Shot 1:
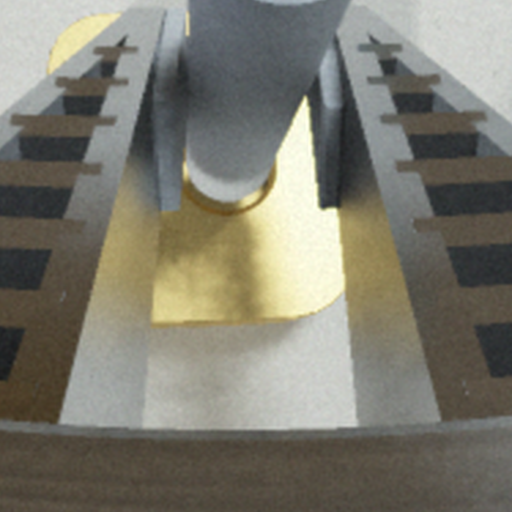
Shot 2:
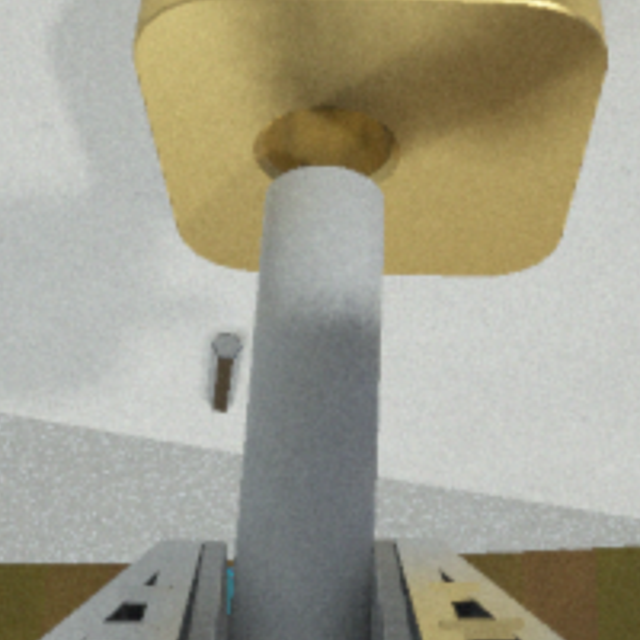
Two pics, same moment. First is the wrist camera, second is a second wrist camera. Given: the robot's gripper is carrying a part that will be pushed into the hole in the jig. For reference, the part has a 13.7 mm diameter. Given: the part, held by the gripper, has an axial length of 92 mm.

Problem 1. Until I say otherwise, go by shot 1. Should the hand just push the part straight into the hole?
Yes. It's lined up and straight, so guide it straight in.
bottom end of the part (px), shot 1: (228, 159)
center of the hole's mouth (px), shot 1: (226, 165)
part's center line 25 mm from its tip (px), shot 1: (236, 125)
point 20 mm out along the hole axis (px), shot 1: (231, 139)
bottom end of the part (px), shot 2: (324, 201)
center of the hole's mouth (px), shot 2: (327, 153)
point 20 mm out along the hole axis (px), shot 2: (320, 299)
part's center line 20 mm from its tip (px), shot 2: (316, 356)
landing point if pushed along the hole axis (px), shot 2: (327, 151)
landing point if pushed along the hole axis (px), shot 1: (226, 168)
